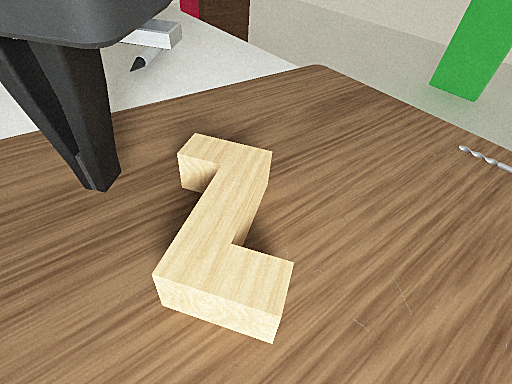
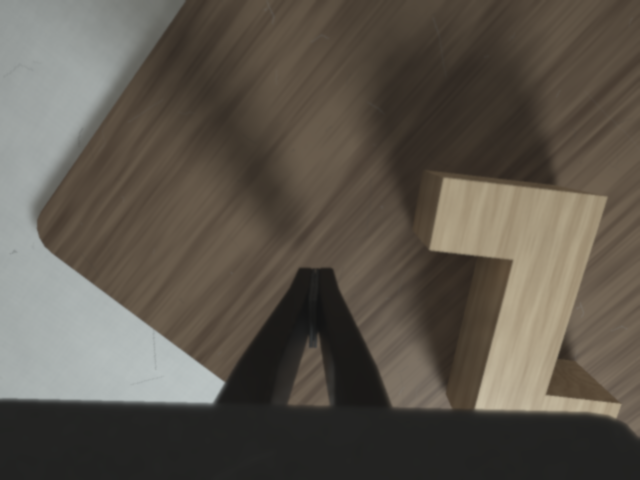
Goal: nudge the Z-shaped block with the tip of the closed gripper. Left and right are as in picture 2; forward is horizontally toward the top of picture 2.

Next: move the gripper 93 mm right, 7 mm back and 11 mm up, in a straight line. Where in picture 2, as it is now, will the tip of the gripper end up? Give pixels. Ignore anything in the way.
(563, 319)

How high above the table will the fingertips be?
27 mm

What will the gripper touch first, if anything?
The Z-shaped block

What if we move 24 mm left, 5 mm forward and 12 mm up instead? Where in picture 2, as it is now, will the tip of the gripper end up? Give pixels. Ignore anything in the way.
(249, 289)
